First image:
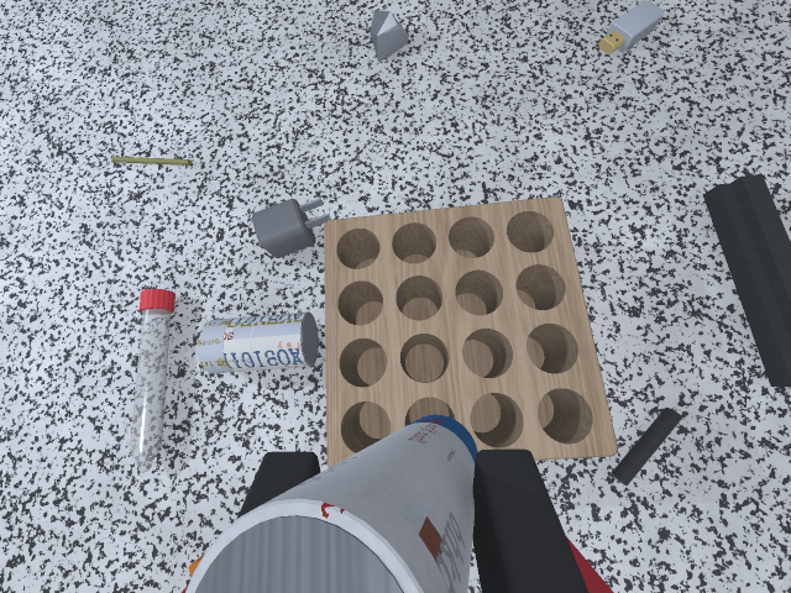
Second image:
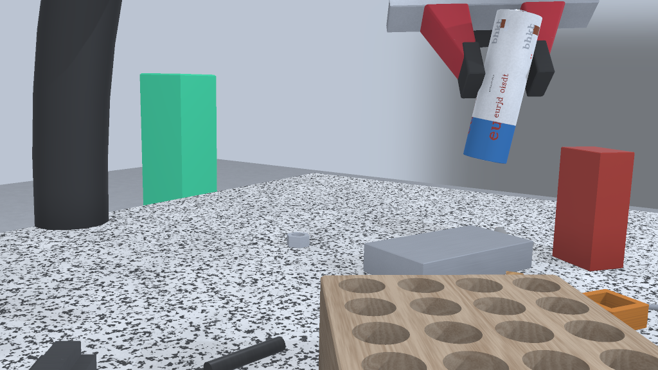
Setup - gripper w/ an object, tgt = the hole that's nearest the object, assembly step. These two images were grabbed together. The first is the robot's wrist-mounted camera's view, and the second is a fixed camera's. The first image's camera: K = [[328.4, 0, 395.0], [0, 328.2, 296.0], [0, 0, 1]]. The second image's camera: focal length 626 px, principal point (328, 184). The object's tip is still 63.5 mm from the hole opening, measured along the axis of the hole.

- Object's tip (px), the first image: (438, 456)
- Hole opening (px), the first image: (430, 423)
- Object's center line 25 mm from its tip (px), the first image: (420, 483)
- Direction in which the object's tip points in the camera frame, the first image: [0.26, 0.24, 0.93]
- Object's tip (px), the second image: (484, 159)
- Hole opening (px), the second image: (478, 284)
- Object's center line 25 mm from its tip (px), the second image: (496, 108)
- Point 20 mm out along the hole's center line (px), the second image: (481, 246)
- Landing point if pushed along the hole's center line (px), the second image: (476, 284)
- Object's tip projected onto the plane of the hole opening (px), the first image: (432, 425)

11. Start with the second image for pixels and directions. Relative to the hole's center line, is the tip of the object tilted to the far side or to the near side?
Near side

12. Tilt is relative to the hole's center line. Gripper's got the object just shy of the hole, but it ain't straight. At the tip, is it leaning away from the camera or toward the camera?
Toward

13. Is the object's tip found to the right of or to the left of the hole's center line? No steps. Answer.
Left

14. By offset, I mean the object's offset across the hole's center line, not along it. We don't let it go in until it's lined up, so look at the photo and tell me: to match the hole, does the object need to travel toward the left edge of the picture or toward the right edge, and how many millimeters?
Toward the right edge, 1.1 mm

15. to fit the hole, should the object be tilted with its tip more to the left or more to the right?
right

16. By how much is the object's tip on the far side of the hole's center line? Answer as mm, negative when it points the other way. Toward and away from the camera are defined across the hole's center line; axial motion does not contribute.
0.5
